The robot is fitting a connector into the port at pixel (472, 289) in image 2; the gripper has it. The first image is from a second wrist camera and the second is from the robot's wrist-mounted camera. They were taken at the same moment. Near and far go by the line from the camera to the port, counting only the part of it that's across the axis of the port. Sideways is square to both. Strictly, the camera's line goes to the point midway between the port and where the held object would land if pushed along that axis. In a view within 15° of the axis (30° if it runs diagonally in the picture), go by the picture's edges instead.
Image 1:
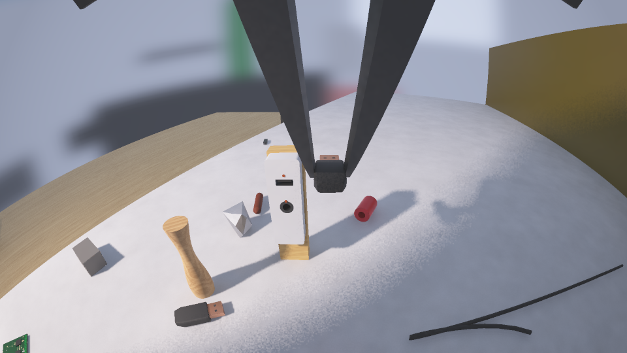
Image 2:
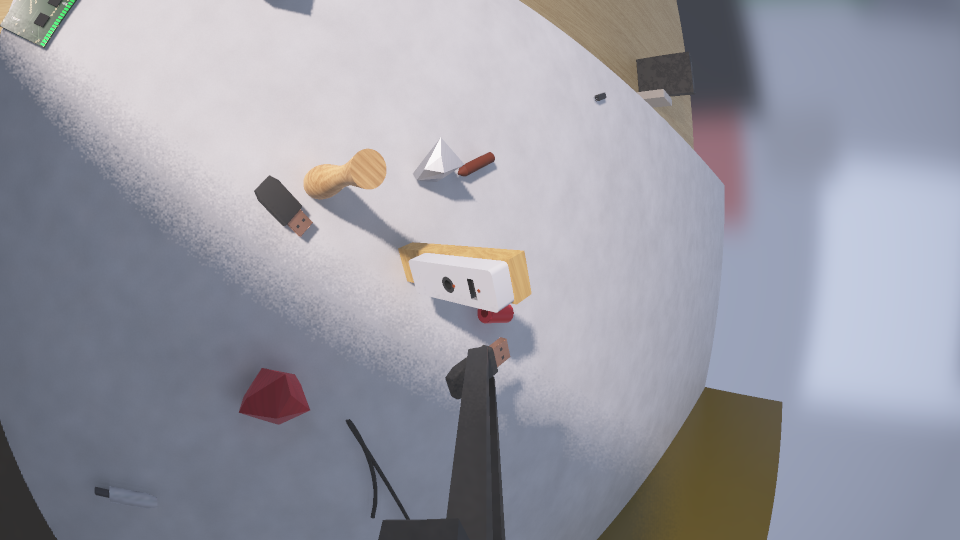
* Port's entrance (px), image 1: (284, 182)
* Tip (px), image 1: (329, 158)
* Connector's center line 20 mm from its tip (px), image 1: (329, 170)
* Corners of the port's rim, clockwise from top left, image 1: (275, 179), (292, 179), (293, 185), (275, 185)
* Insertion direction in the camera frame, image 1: [0.04, -0.41, 0.91]
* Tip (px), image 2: (505, 346)
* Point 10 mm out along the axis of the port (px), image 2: (459, 297)
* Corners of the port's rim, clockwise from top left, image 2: (466, 278), (472, 279), (477, 300), (471, 299)
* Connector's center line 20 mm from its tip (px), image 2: (480, 366)
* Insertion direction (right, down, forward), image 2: [0.67, -0.36, 0.65]
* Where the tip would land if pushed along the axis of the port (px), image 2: (507, 345)
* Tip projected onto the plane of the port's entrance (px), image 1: (329, 157)

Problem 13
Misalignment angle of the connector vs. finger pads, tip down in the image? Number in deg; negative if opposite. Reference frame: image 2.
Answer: 0

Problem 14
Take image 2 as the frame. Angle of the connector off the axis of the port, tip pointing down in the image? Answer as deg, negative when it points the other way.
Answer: 0

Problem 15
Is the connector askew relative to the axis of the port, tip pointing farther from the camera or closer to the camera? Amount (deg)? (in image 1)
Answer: 0°
